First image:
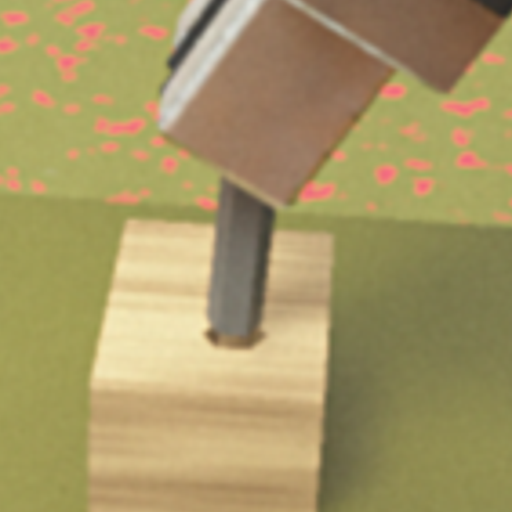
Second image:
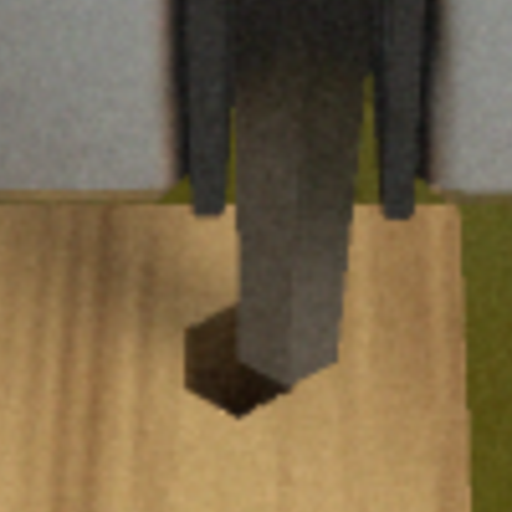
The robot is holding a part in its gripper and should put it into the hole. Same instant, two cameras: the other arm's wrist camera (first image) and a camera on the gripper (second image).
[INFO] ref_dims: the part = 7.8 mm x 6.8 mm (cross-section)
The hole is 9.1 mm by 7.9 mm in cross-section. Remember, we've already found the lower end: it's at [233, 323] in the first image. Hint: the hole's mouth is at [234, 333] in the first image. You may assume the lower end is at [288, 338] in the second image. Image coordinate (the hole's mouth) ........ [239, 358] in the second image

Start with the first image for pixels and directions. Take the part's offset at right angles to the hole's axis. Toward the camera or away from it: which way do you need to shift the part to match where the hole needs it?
Away

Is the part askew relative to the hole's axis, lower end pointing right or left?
Left

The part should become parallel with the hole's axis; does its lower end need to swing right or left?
Right

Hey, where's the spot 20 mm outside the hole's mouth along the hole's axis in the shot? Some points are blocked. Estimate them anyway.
[240, 206]

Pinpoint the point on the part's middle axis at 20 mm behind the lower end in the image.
[248, 195]

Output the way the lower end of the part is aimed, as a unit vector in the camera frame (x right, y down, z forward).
[-0.09, 0.85, 0.52]

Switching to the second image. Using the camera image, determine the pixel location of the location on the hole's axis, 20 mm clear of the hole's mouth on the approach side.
[228, 226]

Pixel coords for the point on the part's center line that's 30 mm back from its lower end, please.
[299, 75]

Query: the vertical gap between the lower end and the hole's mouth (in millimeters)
4 mm

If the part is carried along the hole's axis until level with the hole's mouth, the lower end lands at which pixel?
[288, 360]

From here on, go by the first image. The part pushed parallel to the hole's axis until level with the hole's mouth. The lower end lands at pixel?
[231, 347]
